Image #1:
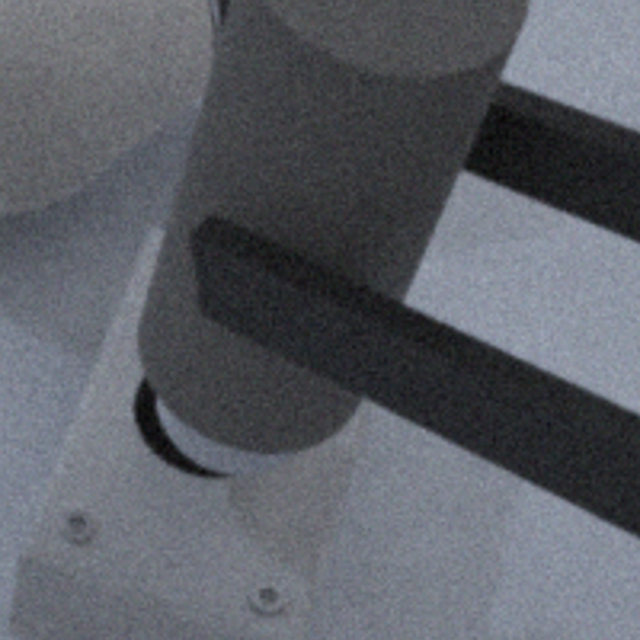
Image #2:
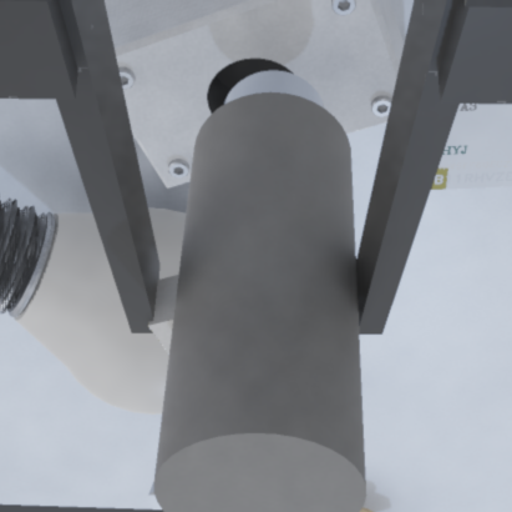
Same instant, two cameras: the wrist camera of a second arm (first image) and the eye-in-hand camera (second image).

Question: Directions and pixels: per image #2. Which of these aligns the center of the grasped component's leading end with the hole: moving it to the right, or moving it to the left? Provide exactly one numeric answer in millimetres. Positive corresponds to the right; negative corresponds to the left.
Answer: -4
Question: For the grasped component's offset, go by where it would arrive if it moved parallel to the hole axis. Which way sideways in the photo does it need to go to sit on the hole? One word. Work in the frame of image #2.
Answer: left
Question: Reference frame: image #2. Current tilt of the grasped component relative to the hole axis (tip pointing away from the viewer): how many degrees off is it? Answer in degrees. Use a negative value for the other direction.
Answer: 2
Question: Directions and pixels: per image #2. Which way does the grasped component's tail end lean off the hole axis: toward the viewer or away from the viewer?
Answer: toward
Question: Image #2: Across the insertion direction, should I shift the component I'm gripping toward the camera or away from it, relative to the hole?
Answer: I should shift it away from the camera.
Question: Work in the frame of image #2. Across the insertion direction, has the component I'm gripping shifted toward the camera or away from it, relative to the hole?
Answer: It has shifted toward the camera.
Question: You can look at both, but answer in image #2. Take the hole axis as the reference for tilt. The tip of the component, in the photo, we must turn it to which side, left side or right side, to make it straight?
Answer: left
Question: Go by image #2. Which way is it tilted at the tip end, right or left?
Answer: right
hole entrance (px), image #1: (206, 413)
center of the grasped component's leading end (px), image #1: (230, 412)
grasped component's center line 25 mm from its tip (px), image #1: (271, 297)
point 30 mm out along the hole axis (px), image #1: (239, 278)
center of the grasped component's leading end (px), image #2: (274, 112)
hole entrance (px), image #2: (255, 99)
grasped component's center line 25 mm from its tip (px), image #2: (270, 203)
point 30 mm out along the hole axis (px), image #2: (254, 207)
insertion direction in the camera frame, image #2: [-0.01, -0.79, 0.62]
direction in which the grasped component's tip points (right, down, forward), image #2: [0.02, -0.76, 0.65]
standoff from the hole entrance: 10 mm
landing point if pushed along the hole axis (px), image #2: (274, 78)
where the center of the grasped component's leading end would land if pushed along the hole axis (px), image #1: (219, 454)
